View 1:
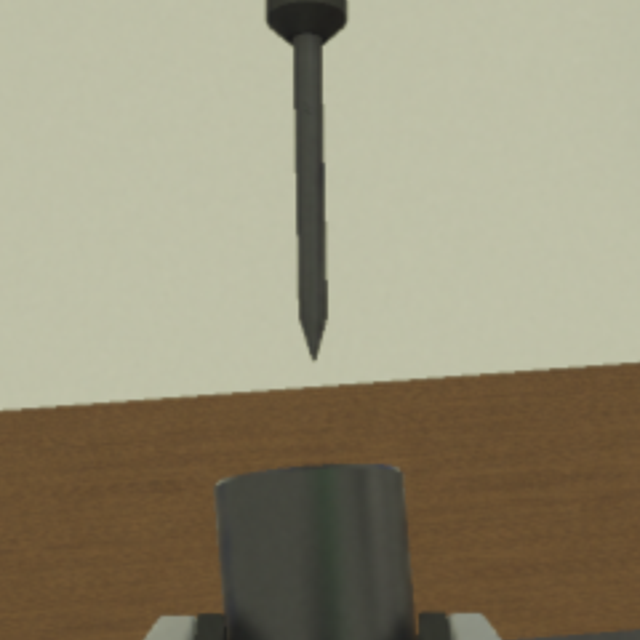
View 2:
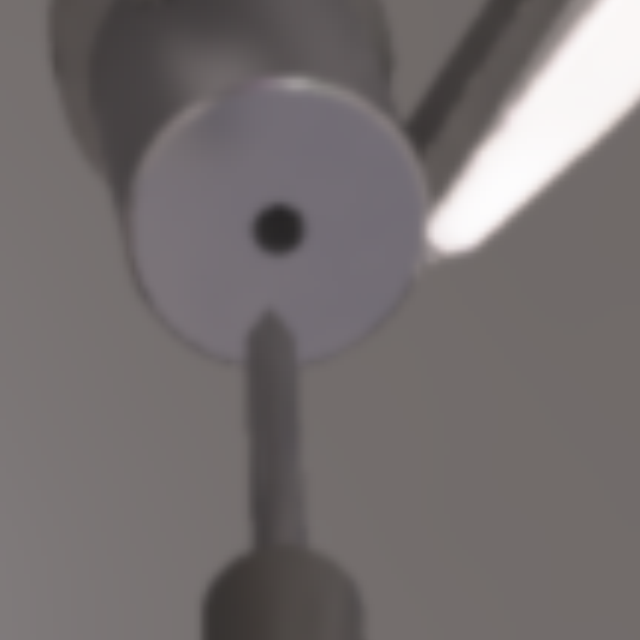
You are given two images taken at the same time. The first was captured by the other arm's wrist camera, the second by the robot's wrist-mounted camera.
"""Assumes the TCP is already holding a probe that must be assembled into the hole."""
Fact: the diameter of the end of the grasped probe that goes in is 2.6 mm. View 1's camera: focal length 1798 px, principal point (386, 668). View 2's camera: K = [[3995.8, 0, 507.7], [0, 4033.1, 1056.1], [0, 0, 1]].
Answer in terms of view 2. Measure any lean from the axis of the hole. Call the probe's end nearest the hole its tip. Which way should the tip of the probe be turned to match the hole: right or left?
Left
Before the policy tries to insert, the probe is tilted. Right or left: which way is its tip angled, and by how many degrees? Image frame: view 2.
Right, 6 degrees
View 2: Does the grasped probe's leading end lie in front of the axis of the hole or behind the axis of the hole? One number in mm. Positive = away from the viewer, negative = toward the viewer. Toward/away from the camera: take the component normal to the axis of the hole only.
-0.6
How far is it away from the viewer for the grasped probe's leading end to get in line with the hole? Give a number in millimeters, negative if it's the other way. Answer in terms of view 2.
0.6
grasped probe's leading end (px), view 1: (314, 360)
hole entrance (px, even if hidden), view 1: (308, 476)
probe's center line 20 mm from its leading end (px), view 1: (309, 135)
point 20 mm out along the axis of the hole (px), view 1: (289, 242)
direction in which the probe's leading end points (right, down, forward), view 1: [0.03, 0.99, -0.11]
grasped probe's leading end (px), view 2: (268, 310)
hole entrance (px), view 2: (279, 229)
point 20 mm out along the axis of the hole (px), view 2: (333, 396)
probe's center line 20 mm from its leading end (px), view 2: (277, 502)
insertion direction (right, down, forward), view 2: [-0.18, -0.56, 0.81]
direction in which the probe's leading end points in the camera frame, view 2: [-0.07, -0.59, 0.81]
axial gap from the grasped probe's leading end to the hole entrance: 10.0 mm
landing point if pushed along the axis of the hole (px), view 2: (244, 230)
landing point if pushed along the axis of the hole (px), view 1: (323, 477)
